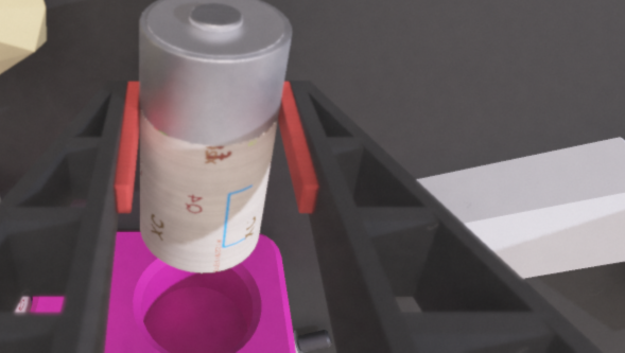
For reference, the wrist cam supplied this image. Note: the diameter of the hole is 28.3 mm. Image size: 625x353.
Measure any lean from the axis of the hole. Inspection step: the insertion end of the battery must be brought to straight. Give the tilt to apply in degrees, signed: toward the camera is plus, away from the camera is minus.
-5°
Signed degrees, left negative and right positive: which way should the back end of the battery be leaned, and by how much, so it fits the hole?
-2°
